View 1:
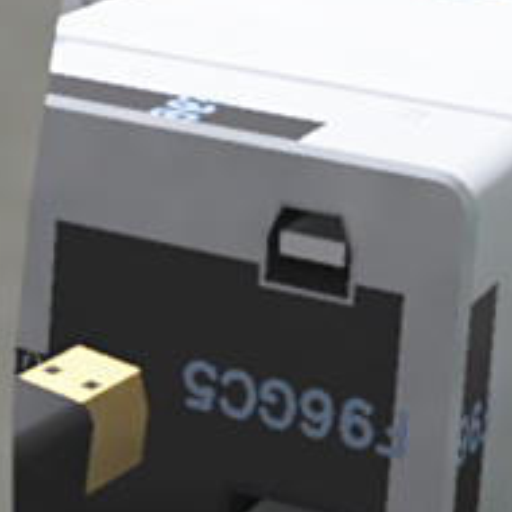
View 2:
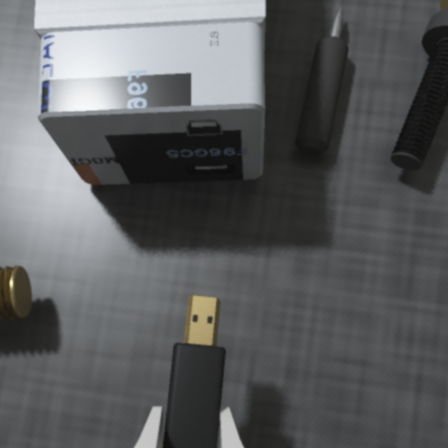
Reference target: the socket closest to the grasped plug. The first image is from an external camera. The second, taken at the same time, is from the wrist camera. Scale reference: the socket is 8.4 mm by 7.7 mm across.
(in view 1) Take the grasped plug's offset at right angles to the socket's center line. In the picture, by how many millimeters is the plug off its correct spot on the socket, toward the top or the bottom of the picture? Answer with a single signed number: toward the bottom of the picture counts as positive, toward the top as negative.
+0.6 mm
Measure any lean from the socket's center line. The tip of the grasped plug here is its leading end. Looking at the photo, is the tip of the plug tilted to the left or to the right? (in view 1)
To the right.
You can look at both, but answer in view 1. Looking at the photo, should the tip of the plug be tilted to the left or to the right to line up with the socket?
To the left.
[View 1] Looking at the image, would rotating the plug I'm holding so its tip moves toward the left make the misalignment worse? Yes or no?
No
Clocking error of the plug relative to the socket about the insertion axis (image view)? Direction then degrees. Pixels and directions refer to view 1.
CW 5 deg
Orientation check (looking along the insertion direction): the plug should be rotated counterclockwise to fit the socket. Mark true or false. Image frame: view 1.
True
